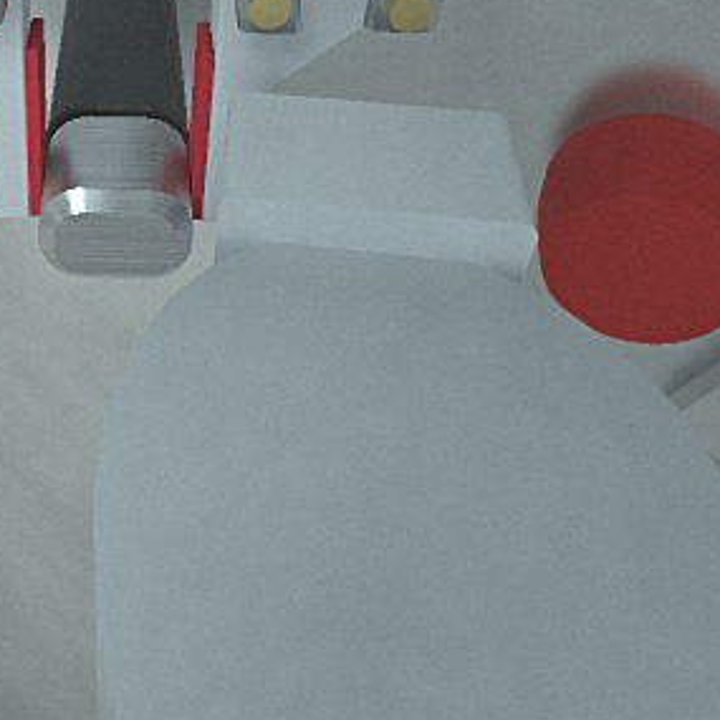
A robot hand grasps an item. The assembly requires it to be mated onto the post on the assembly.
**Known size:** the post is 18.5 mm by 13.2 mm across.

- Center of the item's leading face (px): [351, 184]
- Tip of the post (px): [115, 245]
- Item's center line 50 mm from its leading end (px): [380, 650]
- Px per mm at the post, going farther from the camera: 7.0
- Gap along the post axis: 3.4 mm
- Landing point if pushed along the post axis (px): [345, 168]
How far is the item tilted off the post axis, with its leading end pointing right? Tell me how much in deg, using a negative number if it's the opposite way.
9
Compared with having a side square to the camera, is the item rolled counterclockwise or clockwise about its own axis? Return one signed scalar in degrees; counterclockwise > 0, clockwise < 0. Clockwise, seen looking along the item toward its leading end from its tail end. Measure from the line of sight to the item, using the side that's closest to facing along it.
-11
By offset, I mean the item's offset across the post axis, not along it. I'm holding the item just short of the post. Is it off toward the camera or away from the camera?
It's off toward the camera.
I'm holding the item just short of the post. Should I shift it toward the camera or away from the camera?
I should shift it away from the camera.
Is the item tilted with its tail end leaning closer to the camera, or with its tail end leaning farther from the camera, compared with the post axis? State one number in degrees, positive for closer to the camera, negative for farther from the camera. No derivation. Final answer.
-7
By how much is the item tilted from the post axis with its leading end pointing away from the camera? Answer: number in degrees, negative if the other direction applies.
-7
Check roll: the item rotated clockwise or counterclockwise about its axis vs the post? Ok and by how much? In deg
0°
